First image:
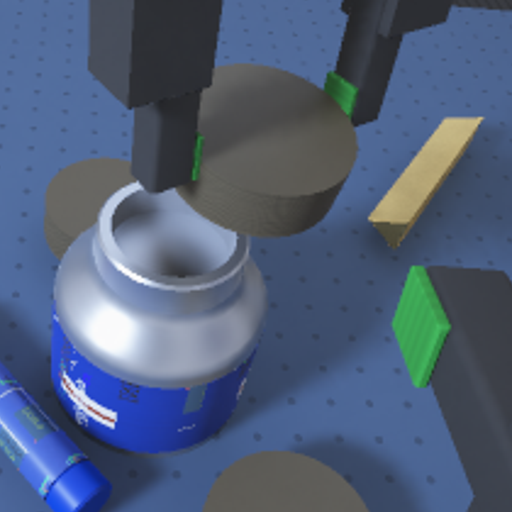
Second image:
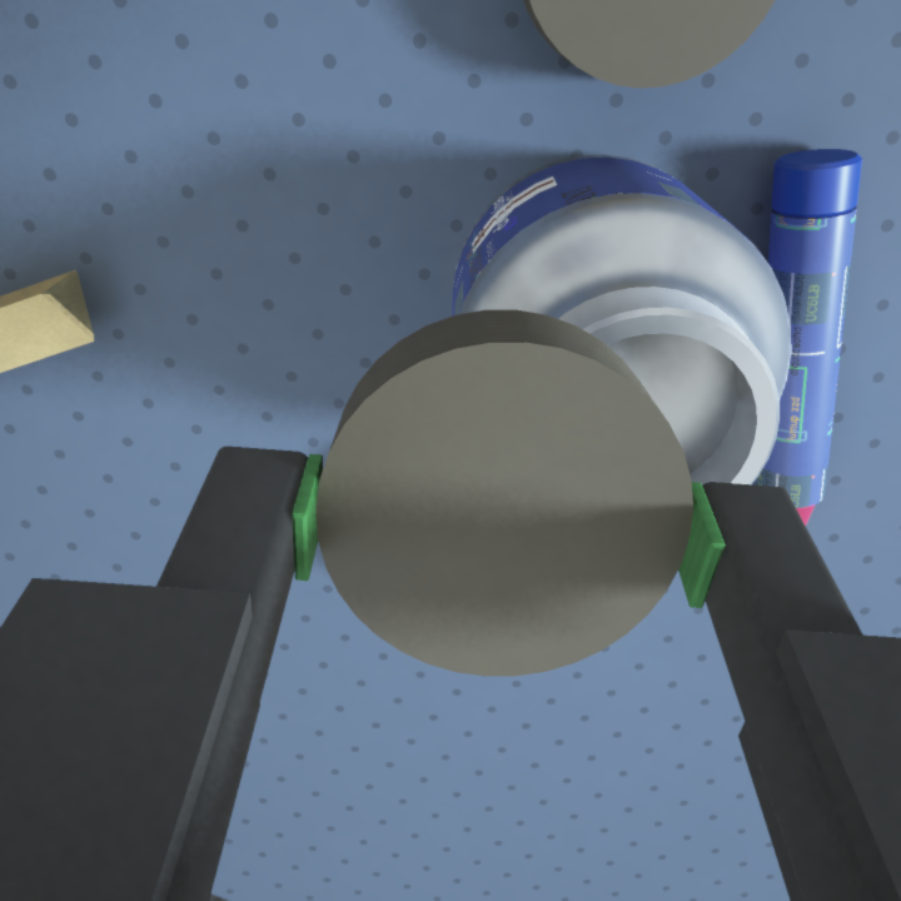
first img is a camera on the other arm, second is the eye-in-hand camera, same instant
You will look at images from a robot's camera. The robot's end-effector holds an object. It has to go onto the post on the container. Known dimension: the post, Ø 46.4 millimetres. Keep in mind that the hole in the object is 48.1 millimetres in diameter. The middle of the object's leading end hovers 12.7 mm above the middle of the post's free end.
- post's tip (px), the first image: x=174, y=228
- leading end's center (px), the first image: x=250, y=168
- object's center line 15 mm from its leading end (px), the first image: x=264, y=133
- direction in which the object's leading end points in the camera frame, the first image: [-0.16, 0.62, 0.77]
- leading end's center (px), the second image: x=497, y=470
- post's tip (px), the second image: x=646, y=435
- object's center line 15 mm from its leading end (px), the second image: x=502, y=513
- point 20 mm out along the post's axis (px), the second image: x=673, y=496
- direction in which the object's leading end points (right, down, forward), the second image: [0.00, -0.39, 0.92]
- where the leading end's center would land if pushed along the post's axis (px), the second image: x=494, y=433
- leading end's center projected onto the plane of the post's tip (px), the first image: x=242, y=199
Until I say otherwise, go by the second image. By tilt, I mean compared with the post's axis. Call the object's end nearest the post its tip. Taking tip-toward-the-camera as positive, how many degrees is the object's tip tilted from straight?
-5.7 degrees
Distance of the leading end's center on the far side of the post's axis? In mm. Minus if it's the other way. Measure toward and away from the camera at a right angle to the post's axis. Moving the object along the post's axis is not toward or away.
-7.8
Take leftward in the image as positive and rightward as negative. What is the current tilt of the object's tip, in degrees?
2.4°
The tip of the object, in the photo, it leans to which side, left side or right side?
left
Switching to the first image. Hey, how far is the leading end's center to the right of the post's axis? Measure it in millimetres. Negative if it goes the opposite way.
18.1
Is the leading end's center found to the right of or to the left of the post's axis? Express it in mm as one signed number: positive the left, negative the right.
-18.1
